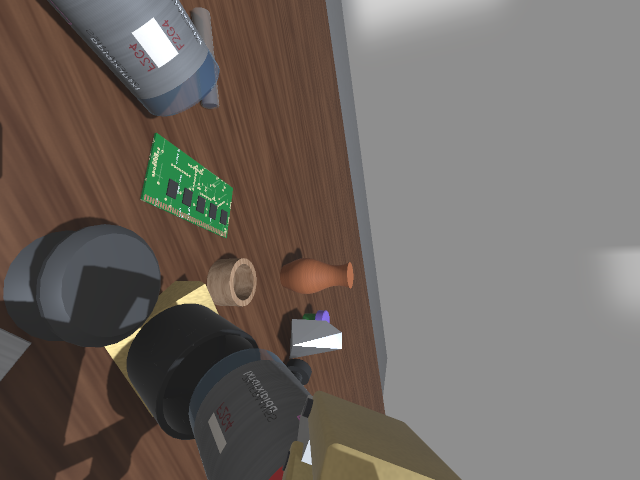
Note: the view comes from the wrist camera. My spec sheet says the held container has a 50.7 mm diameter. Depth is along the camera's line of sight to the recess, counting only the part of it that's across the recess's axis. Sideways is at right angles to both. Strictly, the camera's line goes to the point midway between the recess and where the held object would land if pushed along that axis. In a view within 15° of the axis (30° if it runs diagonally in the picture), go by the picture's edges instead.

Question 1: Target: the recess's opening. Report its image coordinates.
(215, 383)
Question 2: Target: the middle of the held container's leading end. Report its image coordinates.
(240, 392)
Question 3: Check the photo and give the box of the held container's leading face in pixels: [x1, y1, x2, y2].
[192, 350, 281, 435]
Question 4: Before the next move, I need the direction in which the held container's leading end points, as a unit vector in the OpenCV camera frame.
[-0.55, -0.20, 0.81]
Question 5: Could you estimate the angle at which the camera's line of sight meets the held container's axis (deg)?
42.0°
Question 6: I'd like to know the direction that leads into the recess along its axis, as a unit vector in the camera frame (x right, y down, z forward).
[-0.72, -0.17, 0.67]
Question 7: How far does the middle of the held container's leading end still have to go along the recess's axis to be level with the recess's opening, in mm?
11.8 mm
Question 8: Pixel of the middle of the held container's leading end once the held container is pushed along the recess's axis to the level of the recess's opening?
(228, 381)
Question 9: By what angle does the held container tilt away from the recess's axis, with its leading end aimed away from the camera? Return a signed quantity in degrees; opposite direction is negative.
6.5
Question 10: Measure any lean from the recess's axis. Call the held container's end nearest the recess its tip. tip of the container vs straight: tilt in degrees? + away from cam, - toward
+6.5°
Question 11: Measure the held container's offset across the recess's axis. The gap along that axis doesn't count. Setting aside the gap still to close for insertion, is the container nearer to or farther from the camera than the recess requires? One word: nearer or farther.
farther
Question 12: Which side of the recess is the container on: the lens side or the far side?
the far side
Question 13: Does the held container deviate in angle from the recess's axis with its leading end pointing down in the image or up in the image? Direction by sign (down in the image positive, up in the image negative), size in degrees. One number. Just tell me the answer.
-11.1
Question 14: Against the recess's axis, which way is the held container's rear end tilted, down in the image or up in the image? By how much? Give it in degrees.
down, 11.1°
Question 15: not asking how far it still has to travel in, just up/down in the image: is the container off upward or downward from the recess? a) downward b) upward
b
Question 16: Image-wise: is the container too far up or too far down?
Too far up
